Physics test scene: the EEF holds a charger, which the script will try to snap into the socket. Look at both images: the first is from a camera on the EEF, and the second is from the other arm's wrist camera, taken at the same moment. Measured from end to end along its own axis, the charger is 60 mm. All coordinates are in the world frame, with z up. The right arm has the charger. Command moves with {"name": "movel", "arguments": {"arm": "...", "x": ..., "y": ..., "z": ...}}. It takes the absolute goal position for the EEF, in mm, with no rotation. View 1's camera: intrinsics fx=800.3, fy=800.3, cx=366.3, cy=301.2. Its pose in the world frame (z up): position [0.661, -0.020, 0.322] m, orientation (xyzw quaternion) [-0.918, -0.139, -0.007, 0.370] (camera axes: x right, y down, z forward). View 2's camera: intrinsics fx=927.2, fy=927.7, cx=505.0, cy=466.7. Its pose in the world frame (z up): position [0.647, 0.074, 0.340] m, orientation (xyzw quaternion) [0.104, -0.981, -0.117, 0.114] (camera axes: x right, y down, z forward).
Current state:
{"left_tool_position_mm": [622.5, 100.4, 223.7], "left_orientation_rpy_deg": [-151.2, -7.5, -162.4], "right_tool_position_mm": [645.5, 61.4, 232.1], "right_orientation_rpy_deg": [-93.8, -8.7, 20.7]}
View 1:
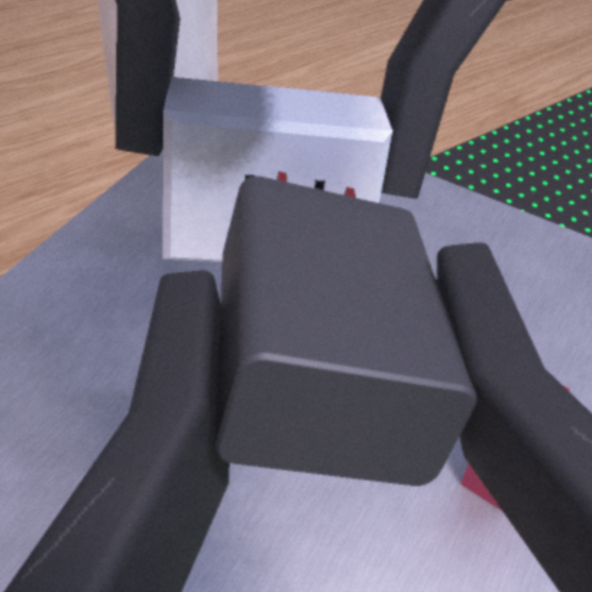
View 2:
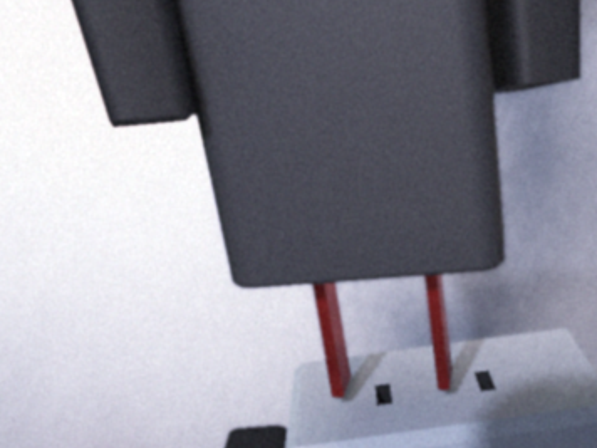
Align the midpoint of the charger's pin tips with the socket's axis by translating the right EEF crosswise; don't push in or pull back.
{"name": "movel", "arguments": {"arm": "right", "x": 640.9, "y": 59.5, "z": 231.2}}

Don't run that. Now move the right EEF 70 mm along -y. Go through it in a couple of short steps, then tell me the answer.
Now at [645.5, 61.4, 232.1]
Move by [0.0, -70.0, 0.0]
x: 645.5 + 0.0 = 645.5
y: 61.4 - 70.0 = -8.6
z: 232.1 + 0.0 = 232.1
So: {"name": "movel", "arguments": {"arm": "right", "x": 645.5, "y": -8.6, "z": 232.1}}
